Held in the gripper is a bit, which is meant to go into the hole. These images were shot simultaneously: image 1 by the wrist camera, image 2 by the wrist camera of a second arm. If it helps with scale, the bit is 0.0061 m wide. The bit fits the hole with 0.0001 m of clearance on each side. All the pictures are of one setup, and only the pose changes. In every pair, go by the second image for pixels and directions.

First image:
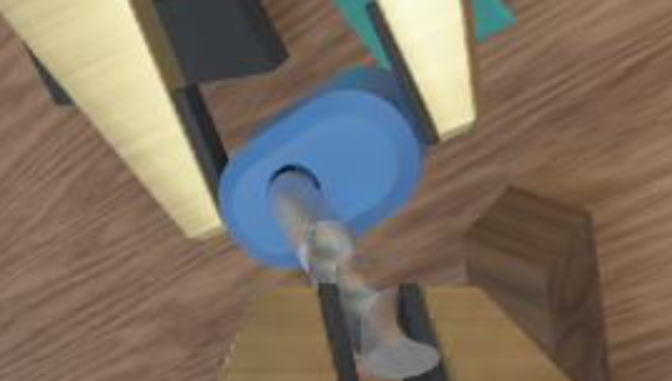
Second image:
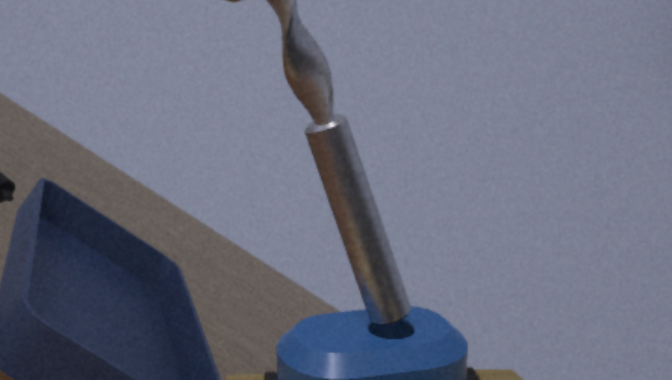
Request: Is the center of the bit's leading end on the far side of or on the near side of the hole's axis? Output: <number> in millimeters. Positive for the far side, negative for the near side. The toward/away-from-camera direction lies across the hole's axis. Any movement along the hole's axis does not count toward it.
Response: +0.1

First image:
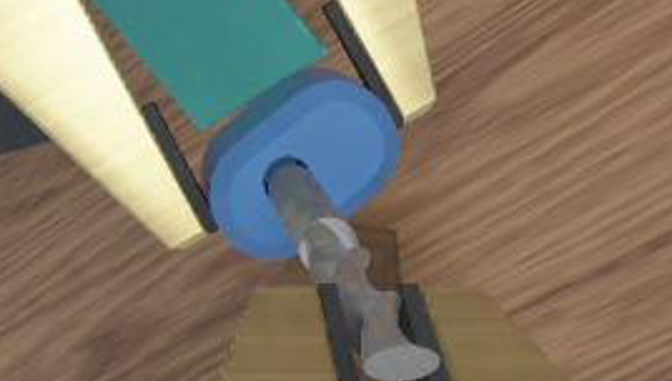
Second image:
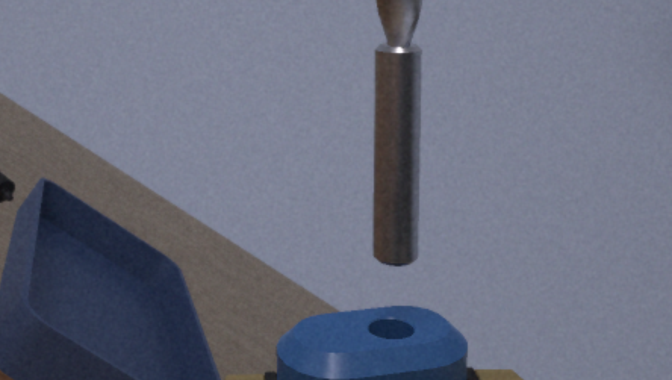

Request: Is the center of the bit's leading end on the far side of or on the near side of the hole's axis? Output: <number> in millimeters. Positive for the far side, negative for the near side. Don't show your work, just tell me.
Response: -1.4

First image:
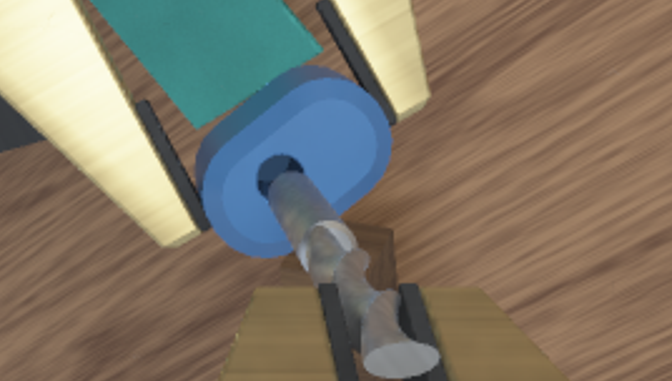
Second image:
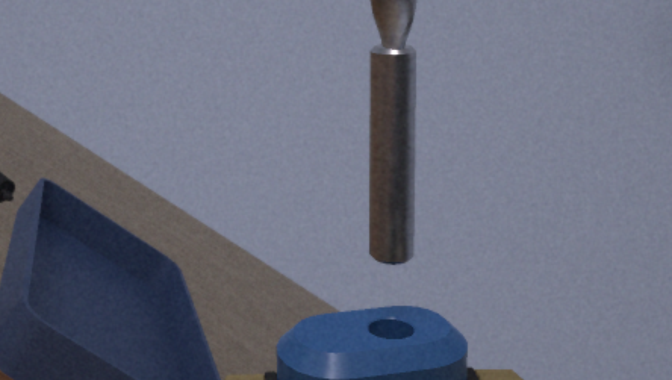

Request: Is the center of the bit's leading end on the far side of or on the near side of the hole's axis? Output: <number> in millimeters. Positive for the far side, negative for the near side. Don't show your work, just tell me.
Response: 0.0

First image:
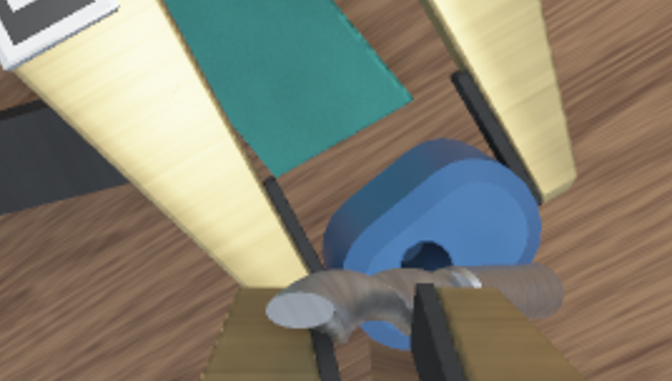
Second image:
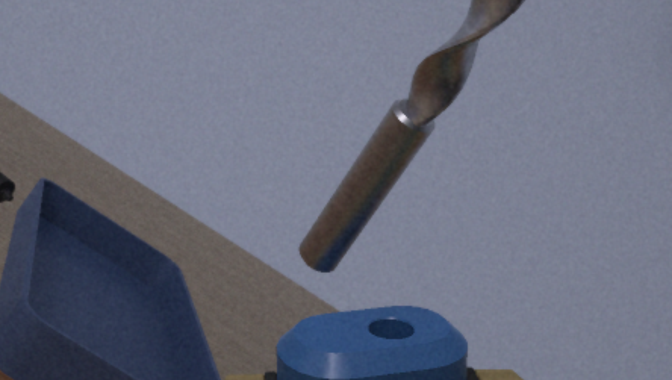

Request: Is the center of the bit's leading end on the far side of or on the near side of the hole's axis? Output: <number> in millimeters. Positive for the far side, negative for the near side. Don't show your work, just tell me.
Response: +4.4

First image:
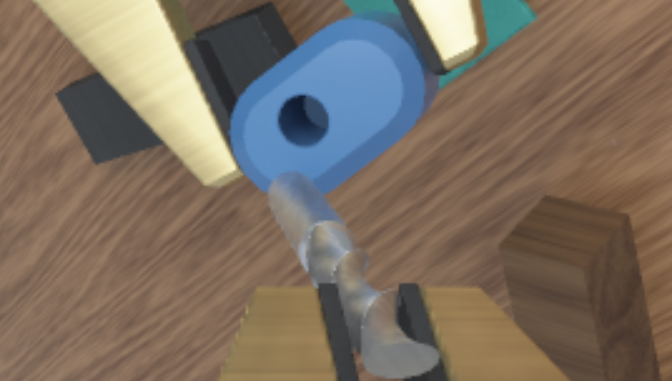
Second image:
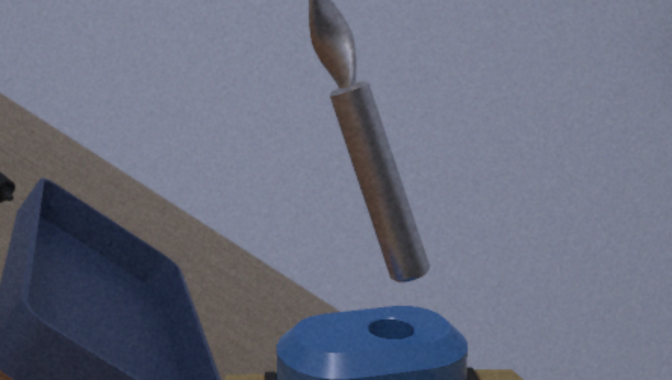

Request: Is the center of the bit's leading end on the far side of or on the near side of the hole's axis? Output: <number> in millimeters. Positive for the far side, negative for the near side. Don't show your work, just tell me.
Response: +8.0
